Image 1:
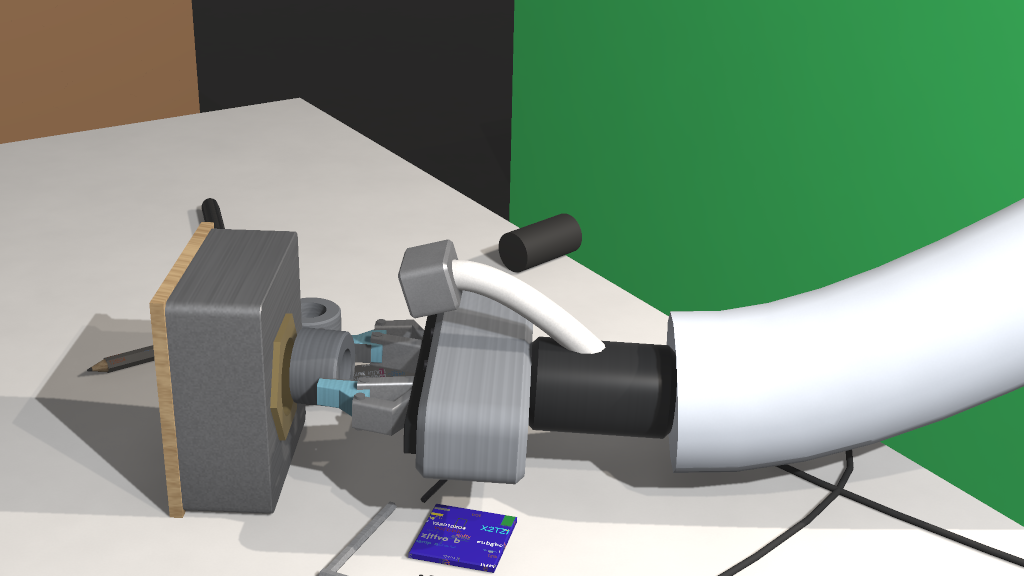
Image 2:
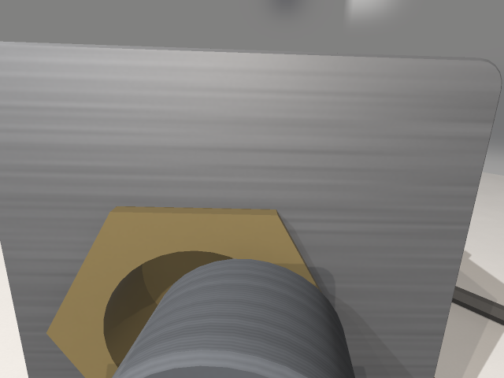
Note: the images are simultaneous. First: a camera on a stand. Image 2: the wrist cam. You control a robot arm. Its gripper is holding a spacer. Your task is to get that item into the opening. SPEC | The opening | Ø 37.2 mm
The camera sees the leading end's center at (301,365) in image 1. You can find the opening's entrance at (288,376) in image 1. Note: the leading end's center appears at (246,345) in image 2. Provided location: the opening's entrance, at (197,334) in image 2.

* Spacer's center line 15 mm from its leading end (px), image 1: (331,368)
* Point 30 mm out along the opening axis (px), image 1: (352,379)
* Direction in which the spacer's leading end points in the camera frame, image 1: [-0.99, -0.09, 0.14]
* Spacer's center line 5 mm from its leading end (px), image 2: (242,367)
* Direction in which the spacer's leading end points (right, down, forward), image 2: [0.11, -0.27, 0.96]
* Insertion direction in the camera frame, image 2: [-0.02, -0.27, 0.96]
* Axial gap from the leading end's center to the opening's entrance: 4.1 mm
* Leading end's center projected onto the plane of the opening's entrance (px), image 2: (246,330)
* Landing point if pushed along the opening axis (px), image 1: (292,364)
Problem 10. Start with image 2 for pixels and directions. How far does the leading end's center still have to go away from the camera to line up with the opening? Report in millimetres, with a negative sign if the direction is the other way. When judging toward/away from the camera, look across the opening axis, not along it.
1.9
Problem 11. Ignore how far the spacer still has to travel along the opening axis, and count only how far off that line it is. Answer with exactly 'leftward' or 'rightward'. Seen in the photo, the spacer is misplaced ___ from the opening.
rightward
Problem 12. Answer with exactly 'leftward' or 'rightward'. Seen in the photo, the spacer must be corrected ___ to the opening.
leftward
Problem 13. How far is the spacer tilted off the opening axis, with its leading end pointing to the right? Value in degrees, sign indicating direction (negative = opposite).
7
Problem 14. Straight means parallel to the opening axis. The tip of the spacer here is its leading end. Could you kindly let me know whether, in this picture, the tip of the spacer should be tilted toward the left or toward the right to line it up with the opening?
The tip should be tilted toward the left.
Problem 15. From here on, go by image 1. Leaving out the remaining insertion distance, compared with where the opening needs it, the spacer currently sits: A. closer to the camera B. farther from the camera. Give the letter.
B
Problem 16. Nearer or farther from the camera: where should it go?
nearer
